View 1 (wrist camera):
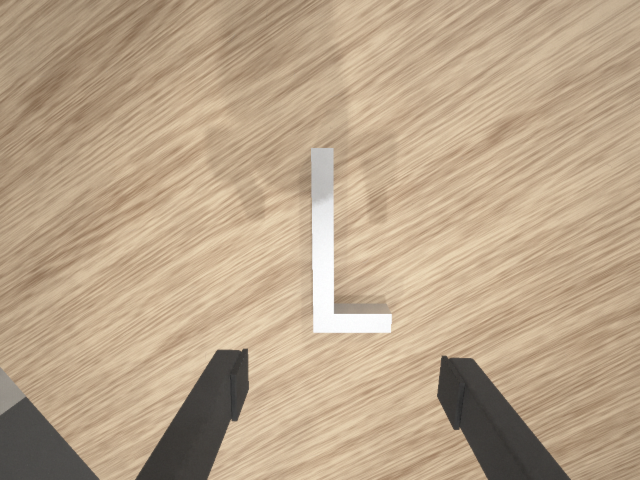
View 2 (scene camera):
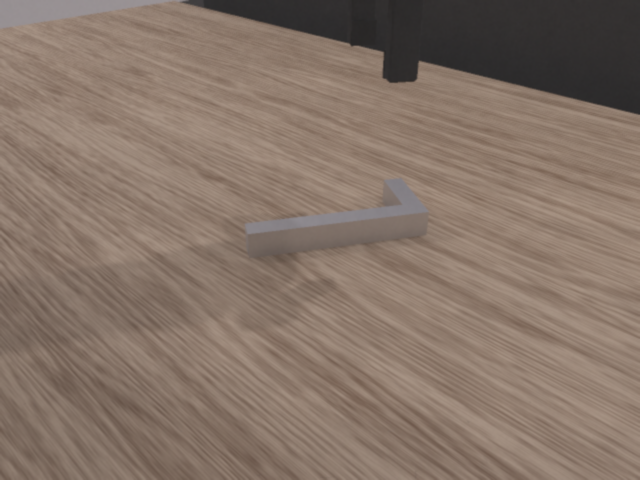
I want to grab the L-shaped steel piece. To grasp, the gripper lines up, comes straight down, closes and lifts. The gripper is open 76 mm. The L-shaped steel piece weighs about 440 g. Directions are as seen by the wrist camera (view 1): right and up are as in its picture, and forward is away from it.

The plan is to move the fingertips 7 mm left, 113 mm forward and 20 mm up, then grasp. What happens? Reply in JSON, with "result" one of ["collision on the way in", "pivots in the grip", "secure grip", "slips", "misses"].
{"result": "secure grip"}
